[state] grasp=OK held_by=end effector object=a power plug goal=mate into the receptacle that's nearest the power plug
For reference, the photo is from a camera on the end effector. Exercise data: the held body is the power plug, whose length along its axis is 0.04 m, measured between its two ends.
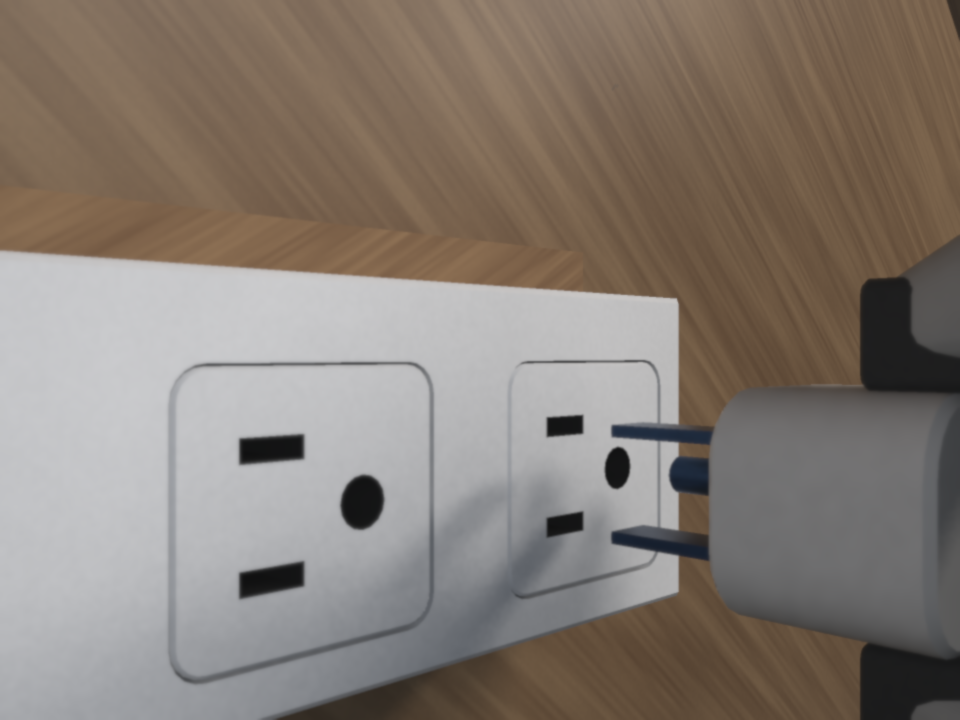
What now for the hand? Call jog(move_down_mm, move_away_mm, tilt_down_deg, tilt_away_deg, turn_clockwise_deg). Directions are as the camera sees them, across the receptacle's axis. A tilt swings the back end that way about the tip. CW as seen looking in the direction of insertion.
jog(0.0, 0.3, 0, 0, 0)
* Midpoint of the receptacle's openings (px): (590, 471)
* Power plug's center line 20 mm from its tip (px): (799, 494)
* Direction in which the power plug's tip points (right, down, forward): [-0.70, 0.00, 0.72]
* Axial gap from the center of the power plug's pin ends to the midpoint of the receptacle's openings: 9.7 mm
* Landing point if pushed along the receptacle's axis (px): (589, 471)
